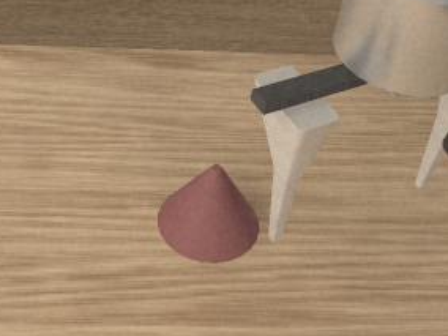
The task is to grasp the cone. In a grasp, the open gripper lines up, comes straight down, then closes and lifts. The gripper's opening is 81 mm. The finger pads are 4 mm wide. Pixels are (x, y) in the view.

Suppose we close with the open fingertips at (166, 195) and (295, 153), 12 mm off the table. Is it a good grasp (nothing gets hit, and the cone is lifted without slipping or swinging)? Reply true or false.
false
